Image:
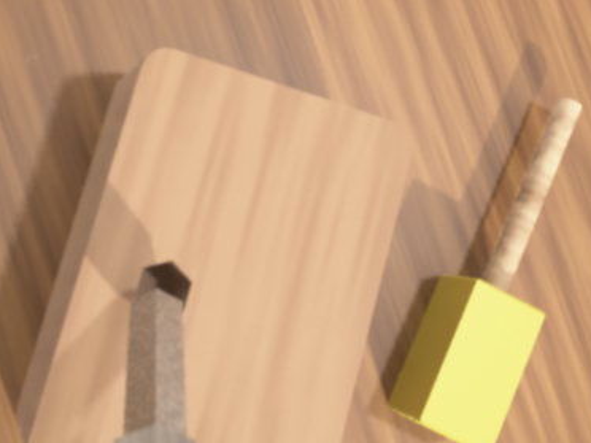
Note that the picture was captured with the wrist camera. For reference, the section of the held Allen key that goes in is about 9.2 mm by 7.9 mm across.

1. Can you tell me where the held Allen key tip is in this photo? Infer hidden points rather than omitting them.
[156, 312]

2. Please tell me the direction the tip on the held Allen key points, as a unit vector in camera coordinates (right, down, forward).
[0.01, -0.33, 0.94]

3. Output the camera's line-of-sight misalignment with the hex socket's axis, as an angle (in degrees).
12 degrees

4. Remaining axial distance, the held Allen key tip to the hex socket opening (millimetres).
Can't tell exactly when looking along the axis: probably 0 to 14 mm. A look from the side would help.

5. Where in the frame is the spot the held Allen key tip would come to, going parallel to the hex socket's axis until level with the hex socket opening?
[150, 309]

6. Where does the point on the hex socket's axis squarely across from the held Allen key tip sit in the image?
[169, 291]

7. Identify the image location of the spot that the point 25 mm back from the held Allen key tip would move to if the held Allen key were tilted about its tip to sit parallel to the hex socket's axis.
[192, 330]

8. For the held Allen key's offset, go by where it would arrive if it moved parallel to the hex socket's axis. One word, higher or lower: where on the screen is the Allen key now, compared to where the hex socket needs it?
lower

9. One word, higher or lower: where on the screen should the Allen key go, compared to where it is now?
higher

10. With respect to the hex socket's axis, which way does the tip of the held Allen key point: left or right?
Right

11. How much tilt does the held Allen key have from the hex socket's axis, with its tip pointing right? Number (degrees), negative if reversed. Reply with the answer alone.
10

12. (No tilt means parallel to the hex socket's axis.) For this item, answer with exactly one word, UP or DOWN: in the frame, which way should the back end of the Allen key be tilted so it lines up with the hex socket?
UP

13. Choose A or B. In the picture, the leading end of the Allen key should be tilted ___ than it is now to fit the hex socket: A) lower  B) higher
A

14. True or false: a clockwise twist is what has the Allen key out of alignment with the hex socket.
False

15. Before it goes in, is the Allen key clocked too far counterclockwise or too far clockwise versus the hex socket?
counterclockwise
